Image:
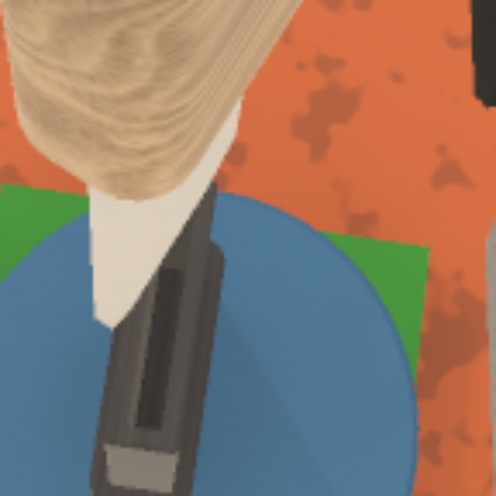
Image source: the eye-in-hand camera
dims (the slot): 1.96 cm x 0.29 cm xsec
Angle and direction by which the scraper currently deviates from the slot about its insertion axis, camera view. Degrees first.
23.7° clockwise

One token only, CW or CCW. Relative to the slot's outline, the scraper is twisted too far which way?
CW

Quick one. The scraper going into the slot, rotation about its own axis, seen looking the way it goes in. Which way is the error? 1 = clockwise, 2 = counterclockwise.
1

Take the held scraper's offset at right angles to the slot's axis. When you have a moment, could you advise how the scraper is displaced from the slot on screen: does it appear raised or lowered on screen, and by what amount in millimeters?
Raised, 4 mm

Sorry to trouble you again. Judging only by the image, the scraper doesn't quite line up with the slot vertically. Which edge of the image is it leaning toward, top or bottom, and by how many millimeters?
Top, 4 mm

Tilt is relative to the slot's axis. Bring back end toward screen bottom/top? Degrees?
Toward screen bottom, 2.1°

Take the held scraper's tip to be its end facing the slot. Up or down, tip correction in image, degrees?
Up 2.1°
